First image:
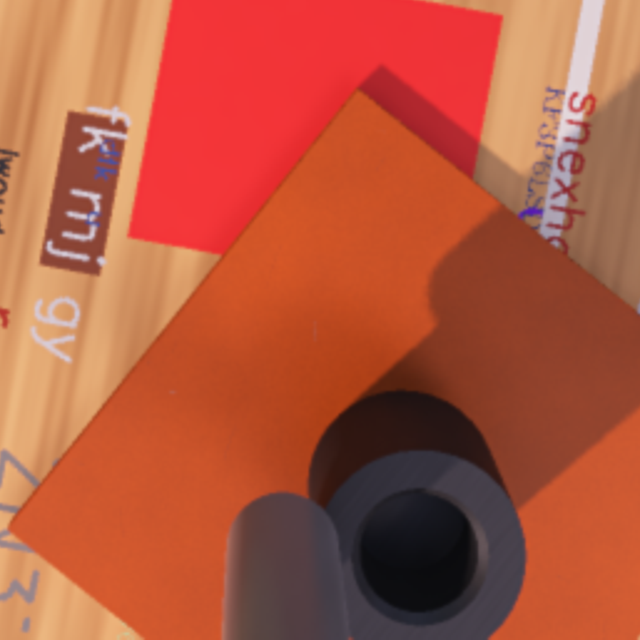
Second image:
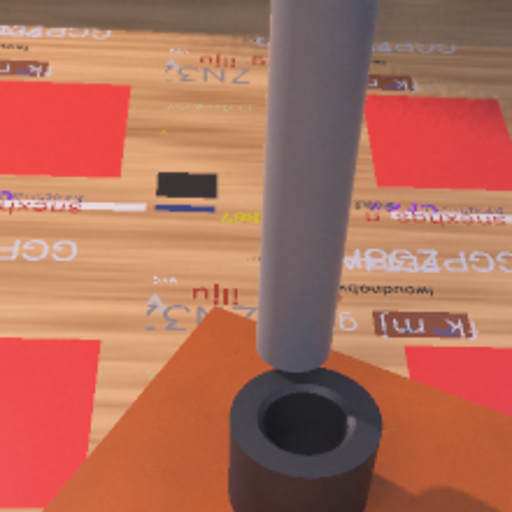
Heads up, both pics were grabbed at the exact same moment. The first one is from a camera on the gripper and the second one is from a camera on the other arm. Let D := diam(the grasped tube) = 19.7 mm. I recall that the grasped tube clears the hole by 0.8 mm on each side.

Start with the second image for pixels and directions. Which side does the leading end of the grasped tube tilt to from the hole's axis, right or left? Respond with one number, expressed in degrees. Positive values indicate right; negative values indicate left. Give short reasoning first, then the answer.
Leading end at [293, 345]
50 mm back along its center line: [310, 165]
If it were straight, that would be at [310, 165]
The difference has a component of 0.0 px right
At about 4.71 px/mm, that's 0.0 / 4.71 = 0.0 mm
Its tail end leans asin(0.0 / 50) = 0° that way
=> 0
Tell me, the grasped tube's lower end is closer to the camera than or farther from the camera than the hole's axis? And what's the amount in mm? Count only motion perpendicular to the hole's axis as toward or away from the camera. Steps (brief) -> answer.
The second image: leading end at [293, 345], hole at [306, 418]
The first image: leading end at [282, 548], hole at [420, 557]
Let g be the gap along the axis, d the offset away from the second image's camera, and s the offset to the right in the second image
s ≈ -5.1 mm
In the second image it looks 18.2 mm out along the axis: 0.69 g + 0.72 d + 0.01 s = 18.2
In the first image it looks -6.5 mm out along the axis: 0.47 g - 0.46 d - 0.75 s = -6.5
Solving: g = 1.5 mm, d = 23.9 mm
=> 23.9 mm farther
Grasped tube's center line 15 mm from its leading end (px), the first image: [283, 594]
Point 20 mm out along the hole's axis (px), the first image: [436, 620]
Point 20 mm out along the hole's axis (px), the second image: [313, 357]
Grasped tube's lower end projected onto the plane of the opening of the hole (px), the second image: [293, 350]
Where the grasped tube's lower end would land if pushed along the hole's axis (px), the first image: [282, 543]
